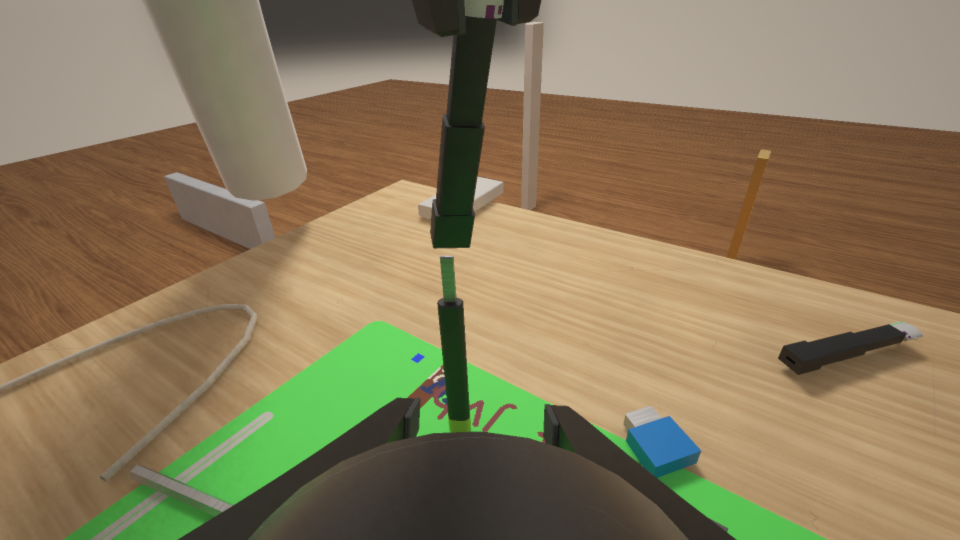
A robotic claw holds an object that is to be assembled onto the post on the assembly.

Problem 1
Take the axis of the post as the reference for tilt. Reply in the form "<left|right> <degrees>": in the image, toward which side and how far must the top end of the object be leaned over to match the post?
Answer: left 8.3
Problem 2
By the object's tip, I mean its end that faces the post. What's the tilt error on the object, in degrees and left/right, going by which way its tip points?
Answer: 8.3° left
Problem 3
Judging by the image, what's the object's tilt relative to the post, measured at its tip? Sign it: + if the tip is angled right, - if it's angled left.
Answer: -8.3°
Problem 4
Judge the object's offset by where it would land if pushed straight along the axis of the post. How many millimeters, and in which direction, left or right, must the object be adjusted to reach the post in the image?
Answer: 1.8 mm, left
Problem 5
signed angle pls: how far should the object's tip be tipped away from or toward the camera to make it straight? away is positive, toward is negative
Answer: -11.6°
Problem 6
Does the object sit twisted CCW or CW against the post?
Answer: It sits twisted 17.1° CCW.
